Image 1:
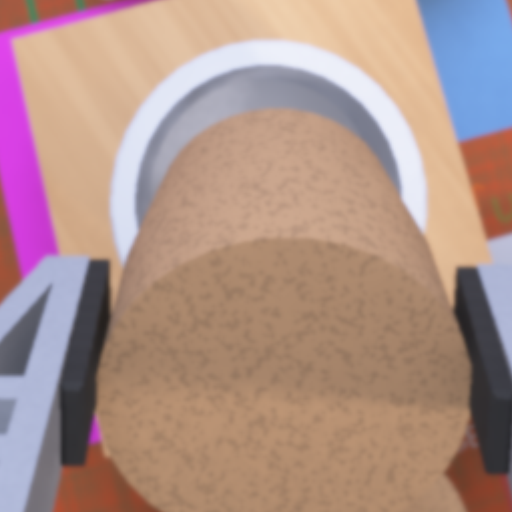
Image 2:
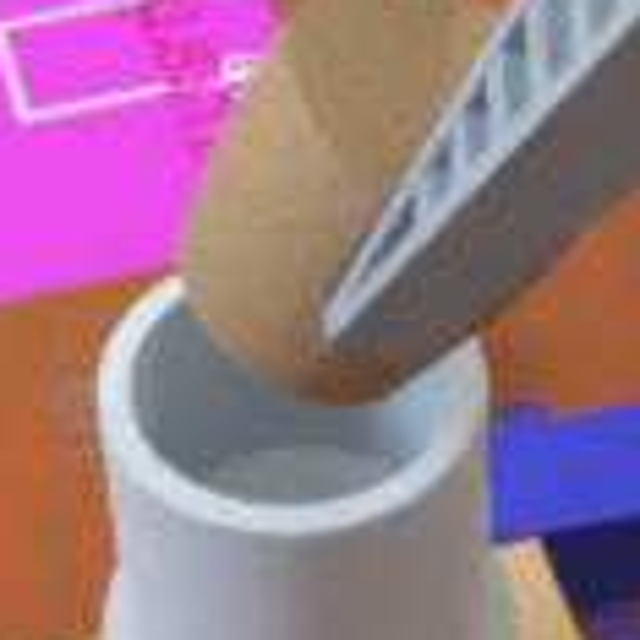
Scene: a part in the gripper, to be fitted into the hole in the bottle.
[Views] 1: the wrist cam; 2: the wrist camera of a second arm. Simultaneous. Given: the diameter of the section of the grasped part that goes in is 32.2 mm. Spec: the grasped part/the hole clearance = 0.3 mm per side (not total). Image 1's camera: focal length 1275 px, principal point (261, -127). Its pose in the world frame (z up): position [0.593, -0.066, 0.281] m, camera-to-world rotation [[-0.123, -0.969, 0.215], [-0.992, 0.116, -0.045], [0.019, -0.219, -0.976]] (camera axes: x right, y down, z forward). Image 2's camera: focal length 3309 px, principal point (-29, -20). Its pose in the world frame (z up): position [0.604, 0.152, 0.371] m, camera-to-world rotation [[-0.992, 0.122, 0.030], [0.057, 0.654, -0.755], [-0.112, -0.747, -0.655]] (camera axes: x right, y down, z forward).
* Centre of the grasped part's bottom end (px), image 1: (275, 213)
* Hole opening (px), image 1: (269, 199)
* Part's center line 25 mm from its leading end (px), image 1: (282, 365)
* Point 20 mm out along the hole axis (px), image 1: (273, 205)
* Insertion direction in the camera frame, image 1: [-0.02, 0.22, 0.98]
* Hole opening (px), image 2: (290, 379)
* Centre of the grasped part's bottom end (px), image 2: (296, 296)
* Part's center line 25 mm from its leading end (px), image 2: (425, 135)
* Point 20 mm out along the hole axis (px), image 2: (280, 241)
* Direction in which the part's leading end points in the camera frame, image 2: [-0.42, 0.66, 0.62]
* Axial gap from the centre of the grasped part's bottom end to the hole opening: 1.18 cm
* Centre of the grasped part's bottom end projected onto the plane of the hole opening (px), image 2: (302, 376)
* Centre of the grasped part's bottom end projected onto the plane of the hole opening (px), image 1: (272, 209)
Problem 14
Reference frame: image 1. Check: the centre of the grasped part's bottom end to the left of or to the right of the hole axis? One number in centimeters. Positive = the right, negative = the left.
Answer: 0.04
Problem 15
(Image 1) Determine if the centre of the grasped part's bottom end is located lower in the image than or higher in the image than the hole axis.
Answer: Lower
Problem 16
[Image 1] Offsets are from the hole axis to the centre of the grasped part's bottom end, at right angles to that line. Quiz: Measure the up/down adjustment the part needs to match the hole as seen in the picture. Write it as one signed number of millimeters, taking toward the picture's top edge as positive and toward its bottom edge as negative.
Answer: +1.2 mm
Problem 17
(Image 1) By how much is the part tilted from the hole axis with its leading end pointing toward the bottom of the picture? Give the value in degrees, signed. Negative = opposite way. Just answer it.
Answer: -31
